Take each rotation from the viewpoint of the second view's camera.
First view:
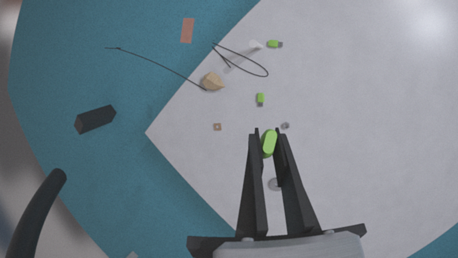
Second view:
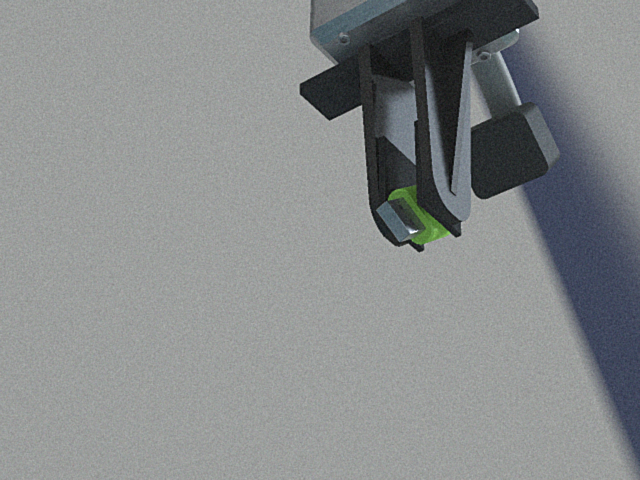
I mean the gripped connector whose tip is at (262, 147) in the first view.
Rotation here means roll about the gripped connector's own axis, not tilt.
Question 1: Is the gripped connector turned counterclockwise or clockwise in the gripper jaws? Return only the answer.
counterclockwise
